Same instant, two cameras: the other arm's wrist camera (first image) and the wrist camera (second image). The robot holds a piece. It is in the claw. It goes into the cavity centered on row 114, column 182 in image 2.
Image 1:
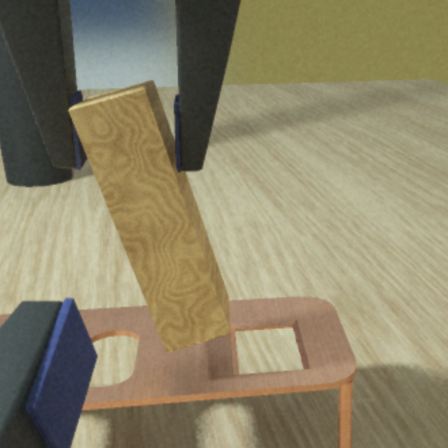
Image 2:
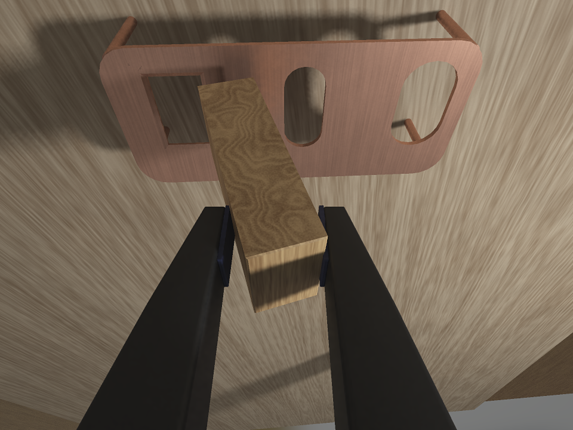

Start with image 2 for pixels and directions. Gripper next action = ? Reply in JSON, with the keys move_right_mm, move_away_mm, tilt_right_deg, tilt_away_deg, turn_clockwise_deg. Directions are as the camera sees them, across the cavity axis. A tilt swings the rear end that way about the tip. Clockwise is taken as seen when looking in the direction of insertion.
{"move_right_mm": -21.0, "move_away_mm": 13.3, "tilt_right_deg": -15, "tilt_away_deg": 1, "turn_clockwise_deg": 0}
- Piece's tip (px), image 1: (199, 323)
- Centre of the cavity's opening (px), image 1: (267, 345)
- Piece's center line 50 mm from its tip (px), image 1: (149, 188)
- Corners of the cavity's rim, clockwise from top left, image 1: (234, 325), (292, 322), (304, 366), (239, 371)
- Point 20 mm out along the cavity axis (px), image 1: (265, 296)
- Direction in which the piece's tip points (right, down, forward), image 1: [0.24, 0.88, 0.41]
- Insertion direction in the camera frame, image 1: [-0.01, 0.90, 0.43]
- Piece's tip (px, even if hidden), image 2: (230, 118)
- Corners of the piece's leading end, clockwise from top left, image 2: (198, 86), (251, 77), (256, 144), (212, 153)
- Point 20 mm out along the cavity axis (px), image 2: (176, 140)
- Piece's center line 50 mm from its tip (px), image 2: (260, 203)
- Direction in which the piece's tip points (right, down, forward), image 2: [-0.30, -0.76, 0.58]
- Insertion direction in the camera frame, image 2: [-0.05, -0.75, 0.65]
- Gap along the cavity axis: 14.1 mm
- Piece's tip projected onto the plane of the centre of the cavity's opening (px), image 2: (232, 101)
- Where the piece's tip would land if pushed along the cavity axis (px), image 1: (202, 357)
